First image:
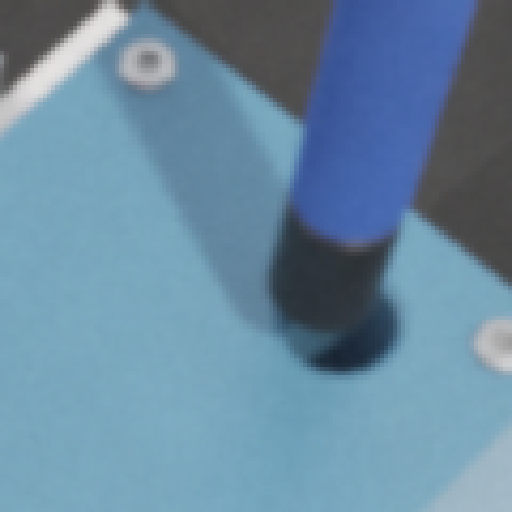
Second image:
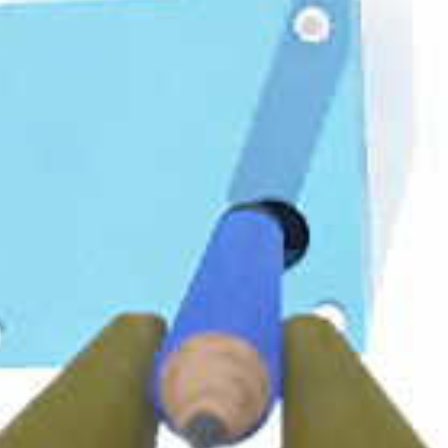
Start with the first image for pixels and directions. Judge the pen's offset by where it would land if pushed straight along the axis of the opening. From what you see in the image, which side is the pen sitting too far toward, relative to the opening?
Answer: The left
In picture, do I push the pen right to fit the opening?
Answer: Yes
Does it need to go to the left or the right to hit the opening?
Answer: right
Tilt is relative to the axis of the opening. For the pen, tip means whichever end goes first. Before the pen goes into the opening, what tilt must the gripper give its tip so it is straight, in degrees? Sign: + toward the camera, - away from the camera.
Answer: -3°
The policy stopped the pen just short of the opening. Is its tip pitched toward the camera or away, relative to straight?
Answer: Its tip is pitched toward the camera.
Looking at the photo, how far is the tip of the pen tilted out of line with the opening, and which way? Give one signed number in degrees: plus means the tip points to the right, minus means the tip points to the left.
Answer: -3°
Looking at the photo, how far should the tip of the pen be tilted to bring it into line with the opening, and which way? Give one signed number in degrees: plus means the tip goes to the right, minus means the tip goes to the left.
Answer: 3°
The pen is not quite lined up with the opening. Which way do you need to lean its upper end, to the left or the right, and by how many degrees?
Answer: To the left, 3°
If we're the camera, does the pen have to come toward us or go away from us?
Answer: away from us
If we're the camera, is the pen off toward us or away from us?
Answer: toward us
